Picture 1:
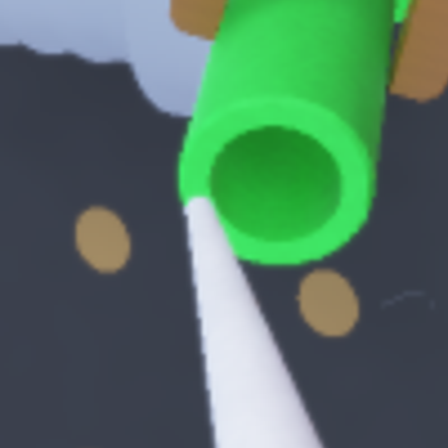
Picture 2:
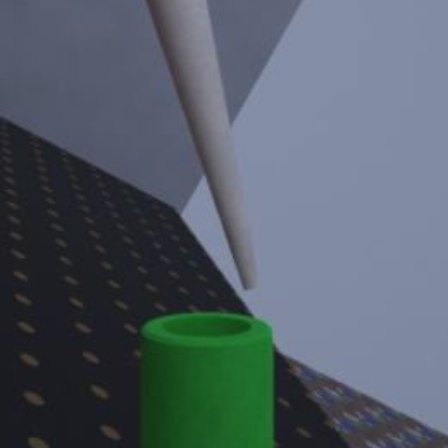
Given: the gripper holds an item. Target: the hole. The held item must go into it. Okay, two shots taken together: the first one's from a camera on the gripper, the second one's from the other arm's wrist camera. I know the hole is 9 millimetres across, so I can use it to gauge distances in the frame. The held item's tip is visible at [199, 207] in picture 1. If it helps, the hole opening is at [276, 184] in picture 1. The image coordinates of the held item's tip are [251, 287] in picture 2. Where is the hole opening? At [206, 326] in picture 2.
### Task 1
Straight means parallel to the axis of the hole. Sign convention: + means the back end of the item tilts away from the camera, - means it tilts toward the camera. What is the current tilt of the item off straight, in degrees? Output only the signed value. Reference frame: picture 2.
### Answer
-4.7

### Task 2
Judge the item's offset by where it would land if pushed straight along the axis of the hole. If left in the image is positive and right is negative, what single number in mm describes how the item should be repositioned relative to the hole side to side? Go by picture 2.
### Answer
+4.5 mm

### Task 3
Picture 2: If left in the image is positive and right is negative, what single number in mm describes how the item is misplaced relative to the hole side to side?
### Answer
-4.5 mm

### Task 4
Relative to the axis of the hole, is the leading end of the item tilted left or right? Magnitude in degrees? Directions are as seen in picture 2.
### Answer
right, 14.6°

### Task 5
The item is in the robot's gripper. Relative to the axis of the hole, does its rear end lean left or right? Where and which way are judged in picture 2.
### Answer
left

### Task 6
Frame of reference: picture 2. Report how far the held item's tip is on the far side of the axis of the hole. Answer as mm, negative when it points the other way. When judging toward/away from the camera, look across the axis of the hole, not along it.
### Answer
+1.3

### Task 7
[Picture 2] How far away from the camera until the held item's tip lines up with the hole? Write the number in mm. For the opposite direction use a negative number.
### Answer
-1.3
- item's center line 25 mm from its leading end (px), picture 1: [262, 430]
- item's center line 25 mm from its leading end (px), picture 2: [189, 47]
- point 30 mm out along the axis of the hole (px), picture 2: [206, 25]
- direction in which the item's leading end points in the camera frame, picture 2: [0.25, 0.97, -0.03]
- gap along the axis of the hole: 3.6 mm
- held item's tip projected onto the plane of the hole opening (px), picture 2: [251, 323]
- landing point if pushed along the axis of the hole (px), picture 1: [206, 180]
